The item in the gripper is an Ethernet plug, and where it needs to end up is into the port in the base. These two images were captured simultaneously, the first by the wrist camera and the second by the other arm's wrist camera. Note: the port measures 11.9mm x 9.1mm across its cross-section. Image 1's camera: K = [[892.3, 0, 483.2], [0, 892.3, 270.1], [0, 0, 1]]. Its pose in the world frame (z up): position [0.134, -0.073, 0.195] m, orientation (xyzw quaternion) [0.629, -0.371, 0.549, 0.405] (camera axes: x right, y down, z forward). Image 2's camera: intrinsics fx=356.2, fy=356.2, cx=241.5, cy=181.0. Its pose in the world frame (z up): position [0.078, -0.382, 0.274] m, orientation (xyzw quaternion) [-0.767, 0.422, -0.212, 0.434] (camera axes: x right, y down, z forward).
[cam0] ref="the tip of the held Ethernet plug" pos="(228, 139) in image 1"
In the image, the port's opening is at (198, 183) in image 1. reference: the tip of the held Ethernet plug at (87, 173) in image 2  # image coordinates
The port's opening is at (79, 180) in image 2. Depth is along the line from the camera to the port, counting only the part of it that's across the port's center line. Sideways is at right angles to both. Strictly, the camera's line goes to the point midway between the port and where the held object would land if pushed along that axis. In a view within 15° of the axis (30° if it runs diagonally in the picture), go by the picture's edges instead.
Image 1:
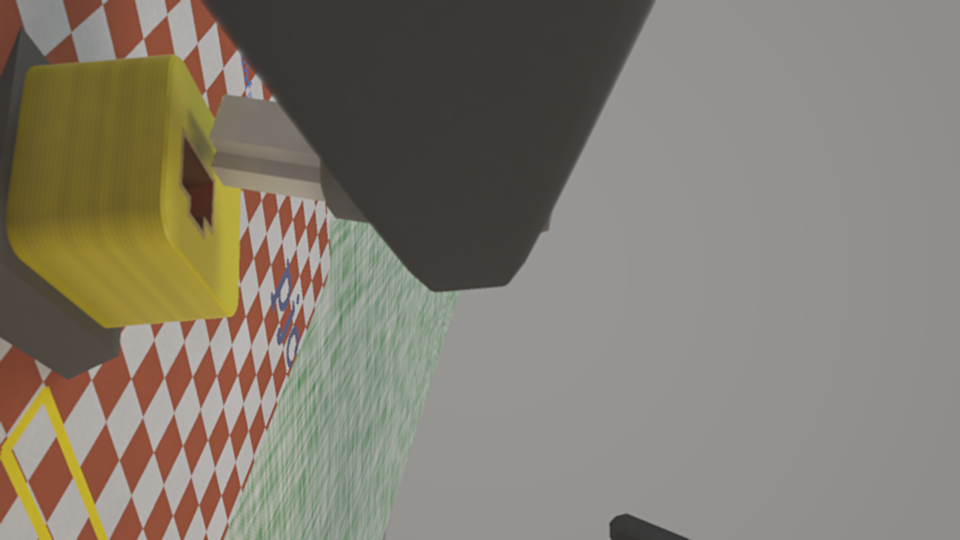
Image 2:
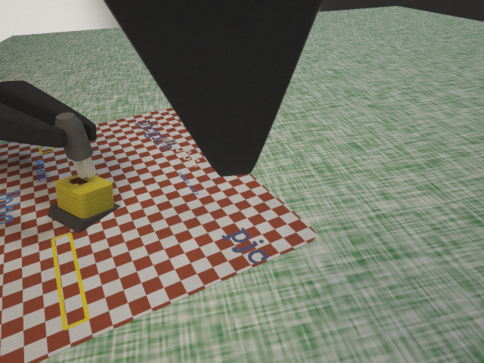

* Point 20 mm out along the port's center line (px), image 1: (354, 169)
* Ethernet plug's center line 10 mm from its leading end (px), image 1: (301, 151)
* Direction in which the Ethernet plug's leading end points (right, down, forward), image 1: [-0.98, -0.16, 0.09]
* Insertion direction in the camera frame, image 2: [-0.07, 0.92, 0.38]
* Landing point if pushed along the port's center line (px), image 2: (88, 178)
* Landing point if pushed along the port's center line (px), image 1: (202, 142)
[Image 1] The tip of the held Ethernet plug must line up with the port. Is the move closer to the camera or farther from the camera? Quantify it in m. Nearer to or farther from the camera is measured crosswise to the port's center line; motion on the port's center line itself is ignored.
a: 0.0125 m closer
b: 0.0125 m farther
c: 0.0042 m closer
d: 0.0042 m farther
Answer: c
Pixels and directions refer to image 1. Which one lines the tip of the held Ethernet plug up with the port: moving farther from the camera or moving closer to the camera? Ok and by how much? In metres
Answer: Closer, 0.0042 m
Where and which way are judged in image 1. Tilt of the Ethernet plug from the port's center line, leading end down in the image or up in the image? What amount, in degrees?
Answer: Up, 13 degrees
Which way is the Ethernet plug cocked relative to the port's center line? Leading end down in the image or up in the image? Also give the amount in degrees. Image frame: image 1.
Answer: Up, 13 degrees
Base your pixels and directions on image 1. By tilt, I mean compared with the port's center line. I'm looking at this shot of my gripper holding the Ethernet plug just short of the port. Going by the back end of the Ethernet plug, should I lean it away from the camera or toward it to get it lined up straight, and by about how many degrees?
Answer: Away from the camera, 8°
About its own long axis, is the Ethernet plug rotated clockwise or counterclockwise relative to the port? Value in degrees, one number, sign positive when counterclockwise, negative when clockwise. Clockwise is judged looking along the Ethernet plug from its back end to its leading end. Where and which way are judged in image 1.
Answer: 0
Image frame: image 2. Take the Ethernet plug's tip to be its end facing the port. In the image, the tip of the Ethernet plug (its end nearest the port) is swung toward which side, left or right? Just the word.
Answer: right
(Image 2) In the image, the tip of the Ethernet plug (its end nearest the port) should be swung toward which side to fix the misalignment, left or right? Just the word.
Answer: left
